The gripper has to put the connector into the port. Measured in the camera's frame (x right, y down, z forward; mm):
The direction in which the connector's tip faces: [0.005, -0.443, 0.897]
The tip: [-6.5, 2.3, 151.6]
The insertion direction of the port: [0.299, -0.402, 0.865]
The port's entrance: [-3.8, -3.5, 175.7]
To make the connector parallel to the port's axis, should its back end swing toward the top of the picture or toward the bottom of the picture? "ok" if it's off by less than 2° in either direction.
ok
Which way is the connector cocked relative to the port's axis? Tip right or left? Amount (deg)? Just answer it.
left, 17°
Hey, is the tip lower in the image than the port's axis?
no
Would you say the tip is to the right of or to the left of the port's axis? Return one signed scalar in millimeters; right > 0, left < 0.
4.7
